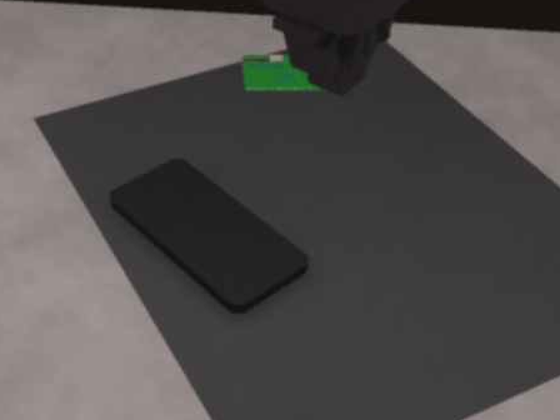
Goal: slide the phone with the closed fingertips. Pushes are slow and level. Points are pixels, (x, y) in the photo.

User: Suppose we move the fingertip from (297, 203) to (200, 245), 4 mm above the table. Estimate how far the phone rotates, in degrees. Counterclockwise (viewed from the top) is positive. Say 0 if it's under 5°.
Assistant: -25
